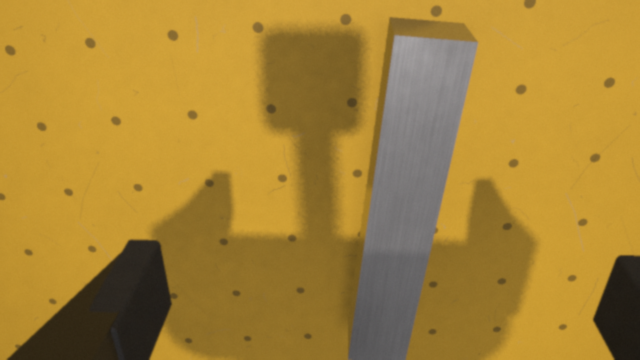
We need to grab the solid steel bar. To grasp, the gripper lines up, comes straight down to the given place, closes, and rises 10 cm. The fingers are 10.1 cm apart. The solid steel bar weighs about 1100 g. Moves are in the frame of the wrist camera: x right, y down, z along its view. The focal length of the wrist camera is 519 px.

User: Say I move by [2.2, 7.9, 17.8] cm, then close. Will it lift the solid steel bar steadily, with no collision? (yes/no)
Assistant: no

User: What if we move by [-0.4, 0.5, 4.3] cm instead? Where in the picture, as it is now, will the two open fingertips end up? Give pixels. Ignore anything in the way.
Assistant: [195, 264] and [515, 275]

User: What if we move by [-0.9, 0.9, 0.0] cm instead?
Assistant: [128, 309] and [563, 325]

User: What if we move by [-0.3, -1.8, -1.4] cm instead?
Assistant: [133, 201] and [628, 216]

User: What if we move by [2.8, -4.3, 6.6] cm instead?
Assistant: [296, 123] and [579, 129]

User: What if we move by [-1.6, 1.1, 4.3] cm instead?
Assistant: [158, 283] and [477, 294]

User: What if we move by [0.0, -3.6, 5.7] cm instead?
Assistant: [215, 139] and [511, 146]
